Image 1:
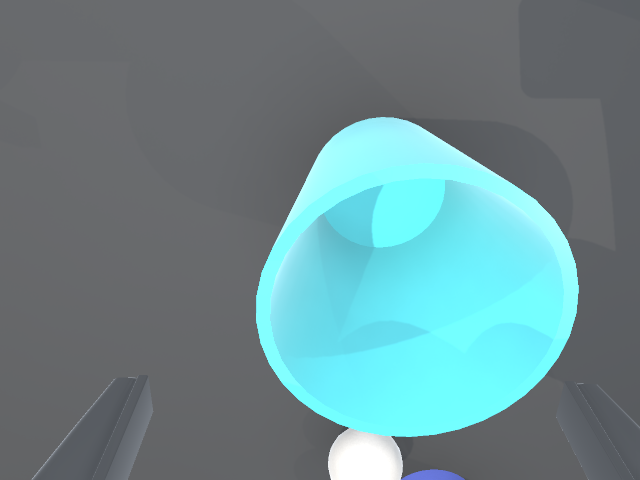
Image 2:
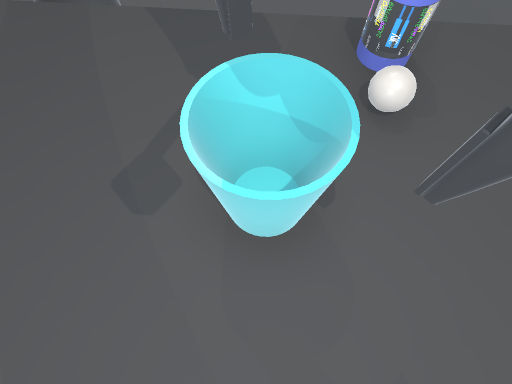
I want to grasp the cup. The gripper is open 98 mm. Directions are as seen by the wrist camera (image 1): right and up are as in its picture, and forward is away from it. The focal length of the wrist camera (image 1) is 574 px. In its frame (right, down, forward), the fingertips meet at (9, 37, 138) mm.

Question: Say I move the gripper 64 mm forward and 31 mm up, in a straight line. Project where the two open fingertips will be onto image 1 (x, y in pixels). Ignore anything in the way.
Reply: (205, 256) and (483, 260)

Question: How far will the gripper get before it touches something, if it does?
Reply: About 13 mm

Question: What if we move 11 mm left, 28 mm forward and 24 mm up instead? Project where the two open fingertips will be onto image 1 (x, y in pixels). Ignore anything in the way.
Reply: (143, 284) and (482, 289)
